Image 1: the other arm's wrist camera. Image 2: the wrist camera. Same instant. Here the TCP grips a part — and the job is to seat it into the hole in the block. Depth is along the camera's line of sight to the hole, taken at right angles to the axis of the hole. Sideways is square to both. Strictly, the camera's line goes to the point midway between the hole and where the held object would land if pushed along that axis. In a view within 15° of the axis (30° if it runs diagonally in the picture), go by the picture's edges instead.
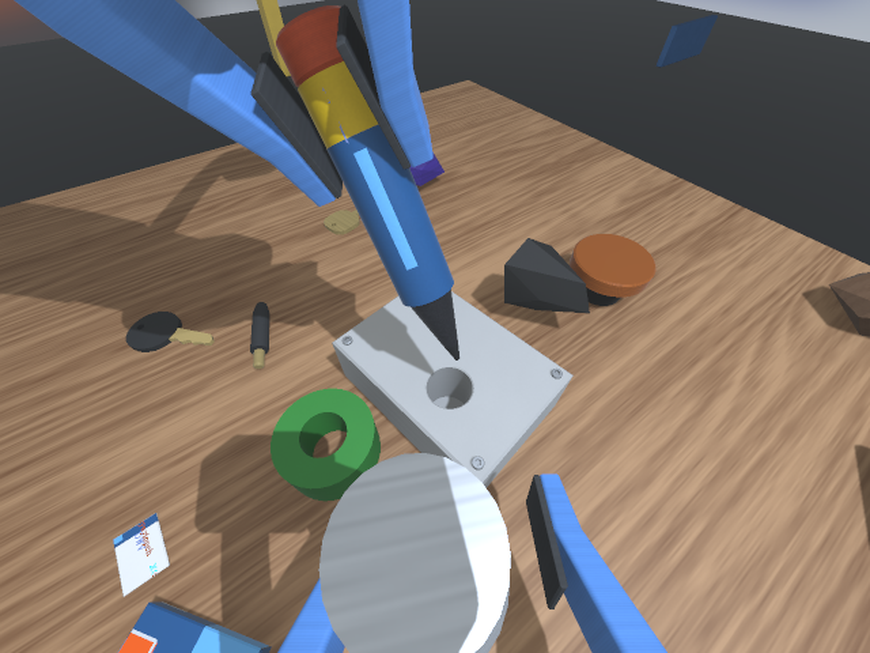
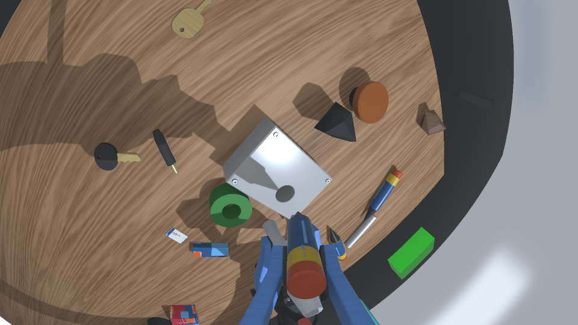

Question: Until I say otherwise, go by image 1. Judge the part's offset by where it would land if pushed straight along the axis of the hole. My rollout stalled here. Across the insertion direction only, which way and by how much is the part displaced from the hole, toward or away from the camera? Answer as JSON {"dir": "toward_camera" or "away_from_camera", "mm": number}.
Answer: {"dir": "toward_camera", "mm": 2.6}
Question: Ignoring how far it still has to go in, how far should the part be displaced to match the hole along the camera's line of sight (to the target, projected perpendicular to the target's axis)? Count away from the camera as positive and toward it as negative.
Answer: +2.6 mm
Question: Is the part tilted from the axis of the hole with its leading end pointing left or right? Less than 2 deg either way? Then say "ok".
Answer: right
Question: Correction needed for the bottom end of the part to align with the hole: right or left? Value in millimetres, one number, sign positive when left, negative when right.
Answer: 2.4
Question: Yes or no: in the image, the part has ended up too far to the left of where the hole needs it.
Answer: No
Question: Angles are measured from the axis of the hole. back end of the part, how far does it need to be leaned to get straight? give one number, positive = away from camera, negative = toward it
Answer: -19.5°
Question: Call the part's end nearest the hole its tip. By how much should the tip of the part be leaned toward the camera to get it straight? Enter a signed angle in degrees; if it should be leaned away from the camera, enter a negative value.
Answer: -19.5°
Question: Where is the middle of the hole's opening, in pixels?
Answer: (449, 386)
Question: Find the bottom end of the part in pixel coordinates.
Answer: (457, 358)
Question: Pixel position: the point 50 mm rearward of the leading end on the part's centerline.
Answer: (401, 232)
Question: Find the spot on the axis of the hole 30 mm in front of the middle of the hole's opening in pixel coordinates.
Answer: (451, 347)
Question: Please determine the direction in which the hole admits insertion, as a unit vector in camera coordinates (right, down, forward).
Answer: [0.00, 0.61, 0.79]
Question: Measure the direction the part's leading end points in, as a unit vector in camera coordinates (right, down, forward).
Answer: [0.36, 0.80, 0.47]
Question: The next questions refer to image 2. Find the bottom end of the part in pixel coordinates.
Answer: (298, 212)
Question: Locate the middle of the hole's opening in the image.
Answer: (285, 194)
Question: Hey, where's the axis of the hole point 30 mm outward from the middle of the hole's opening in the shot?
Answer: (297, 212)
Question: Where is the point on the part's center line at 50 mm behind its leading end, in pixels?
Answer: (301, 237)
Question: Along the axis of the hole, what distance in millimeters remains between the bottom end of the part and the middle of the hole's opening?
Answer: 26.6 mm
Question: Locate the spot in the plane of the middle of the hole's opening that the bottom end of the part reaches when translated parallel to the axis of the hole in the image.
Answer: (287, 196)
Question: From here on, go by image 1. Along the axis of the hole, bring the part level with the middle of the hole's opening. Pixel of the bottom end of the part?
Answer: (454, 392)
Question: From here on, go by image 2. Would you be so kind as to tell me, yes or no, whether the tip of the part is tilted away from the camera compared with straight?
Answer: Yes
